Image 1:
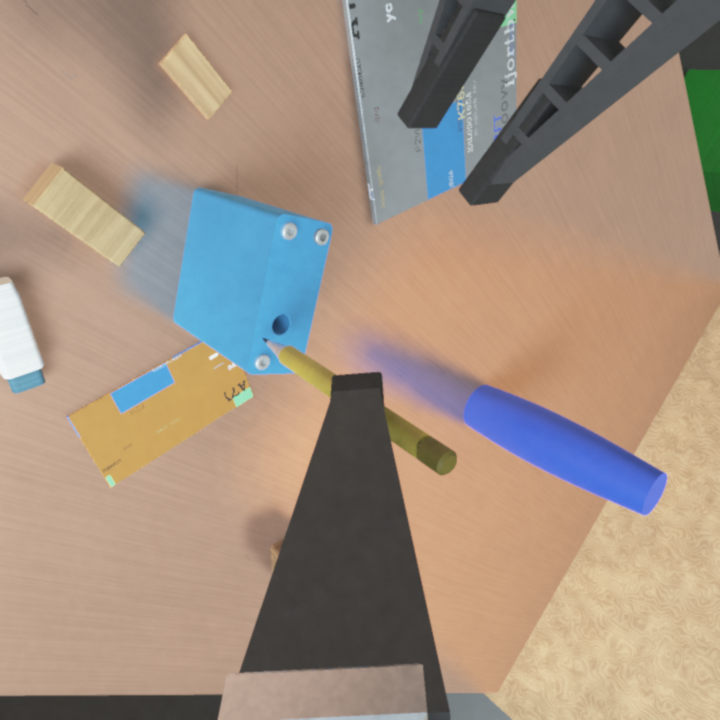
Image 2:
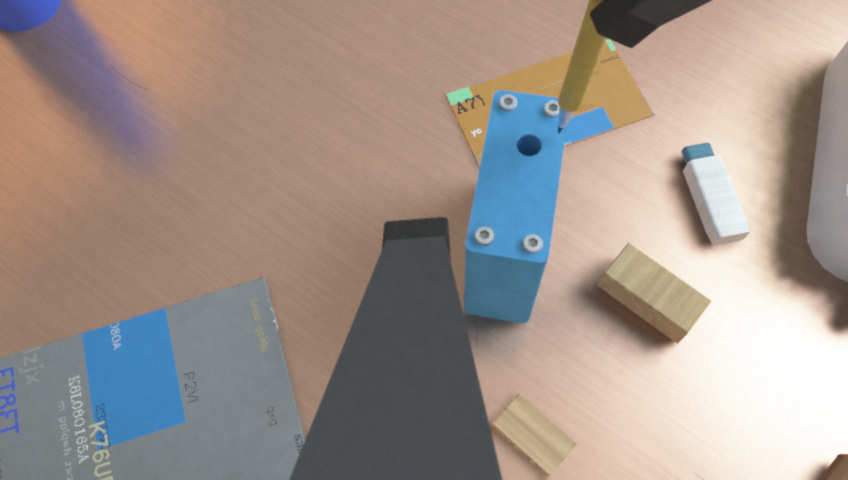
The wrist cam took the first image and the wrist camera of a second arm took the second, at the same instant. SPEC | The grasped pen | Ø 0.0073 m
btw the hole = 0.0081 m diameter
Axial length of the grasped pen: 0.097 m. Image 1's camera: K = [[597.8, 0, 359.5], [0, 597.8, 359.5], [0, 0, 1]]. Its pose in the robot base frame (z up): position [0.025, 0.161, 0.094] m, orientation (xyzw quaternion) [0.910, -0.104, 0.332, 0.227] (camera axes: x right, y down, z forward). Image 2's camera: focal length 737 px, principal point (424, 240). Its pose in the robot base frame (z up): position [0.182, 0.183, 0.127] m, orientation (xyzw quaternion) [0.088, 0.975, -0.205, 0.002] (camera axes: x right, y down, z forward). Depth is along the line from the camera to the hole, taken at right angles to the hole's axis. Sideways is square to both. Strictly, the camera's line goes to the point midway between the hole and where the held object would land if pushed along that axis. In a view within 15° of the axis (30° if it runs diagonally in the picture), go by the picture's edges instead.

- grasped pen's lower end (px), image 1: (263, 338)
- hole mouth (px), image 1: (281, 324)
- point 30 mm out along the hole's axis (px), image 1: (329, 350)
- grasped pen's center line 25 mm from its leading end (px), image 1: (299, 362)
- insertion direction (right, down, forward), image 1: [-0.65, -0.34, 0.68]
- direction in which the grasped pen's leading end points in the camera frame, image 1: [-0.61, -0.36, 0.71]
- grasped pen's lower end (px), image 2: (559, 132)
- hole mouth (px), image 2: (528, 145)
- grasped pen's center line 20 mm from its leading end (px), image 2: (571, 97)
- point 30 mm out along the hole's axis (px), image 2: (538, 92)
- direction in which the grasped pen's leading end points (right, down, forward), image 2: [-0.02, 0.40, 0.91]
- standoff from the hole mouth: 3 mm
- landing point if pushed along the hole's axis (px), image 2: (558, 136)
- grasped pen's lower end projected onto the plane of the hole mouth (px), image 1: (259, 336)
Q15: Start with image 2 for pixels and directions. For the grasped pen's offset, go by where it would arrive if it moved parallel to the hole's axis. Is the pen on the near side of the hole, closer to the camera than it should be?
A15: No
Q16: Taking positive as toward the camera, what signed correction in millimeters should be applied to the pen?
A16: +5 mm
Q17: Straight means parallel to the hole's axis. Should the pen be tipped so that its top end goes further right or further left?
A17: left
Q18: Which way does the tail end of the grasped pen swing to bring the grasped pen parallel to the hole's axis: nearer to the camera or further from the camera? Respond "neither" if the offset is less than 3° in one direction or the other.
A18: neither
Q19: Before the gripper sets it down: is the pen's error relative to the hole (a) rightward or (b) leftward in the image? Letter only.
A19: a
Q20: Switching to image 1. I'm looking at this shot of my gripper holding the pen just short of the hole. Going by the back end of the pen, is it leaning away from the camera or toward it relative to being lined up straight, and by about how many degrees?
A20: Toward the camera, 3°
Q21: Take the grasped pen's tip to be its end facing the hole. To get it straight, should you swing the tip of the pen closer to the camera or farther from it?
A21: closer
